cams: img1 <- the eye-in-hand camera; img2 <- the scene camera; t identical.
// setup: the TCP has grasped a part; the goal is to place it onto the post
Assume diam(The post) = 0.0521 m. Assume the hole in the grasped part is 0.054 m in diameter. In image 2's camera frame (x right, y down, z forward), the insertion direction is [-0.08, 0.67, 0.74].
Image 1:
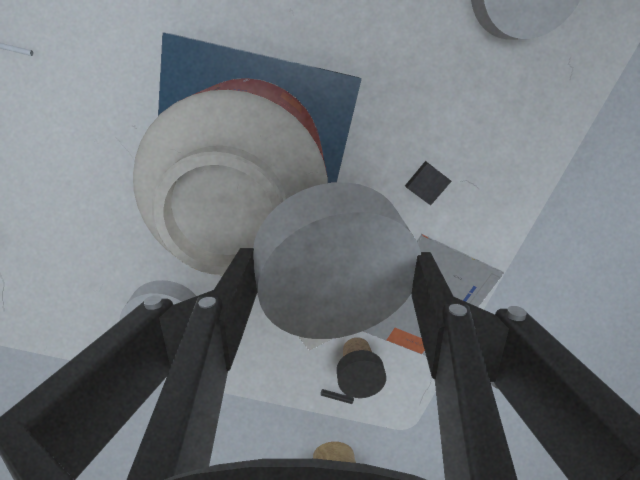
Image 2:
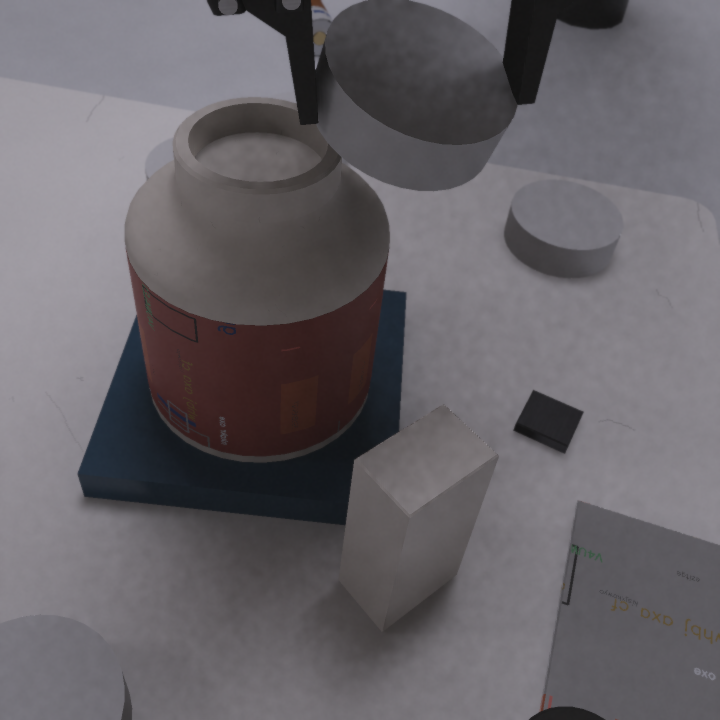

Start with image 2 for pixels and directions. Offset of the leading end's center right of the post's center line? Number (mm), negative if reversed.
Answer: +43.0

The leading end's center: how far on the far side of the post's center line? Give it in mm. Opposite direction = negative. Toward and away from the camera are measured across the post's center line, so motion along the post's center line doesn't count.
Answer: -1.6

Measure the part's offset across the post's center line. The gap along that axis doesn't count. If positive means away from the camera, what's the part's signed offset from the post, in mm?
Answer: -1.6 mm

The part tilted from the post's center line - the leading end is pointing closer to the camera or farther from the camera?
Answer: farther

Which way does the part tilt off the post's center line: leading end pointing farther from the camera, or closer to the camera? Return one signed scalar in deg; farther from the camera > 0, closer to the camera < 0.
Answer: +11

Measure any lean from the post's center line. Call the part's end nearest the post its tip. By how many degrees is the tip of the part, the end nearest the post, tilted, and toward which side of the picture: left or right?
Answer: 12° to the left

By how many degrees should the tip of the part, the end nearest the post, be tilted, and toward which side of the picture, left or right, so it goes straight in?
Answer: 12° to the right
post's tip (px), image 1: (219, 218)
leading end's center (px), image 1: (329, 249)
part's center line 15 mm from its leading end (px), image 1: (339, 275)
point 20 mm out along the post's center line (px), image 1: (209, 240)
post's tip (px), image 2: (258, 140)
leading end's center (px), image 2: (402, 117)
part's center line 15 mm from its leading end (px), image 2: (419, 78)
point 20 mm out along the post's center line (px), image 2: (257, 80)
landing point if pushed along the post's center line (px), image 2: (397, 153)
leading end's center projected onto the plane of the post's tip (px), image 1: (327, 235)
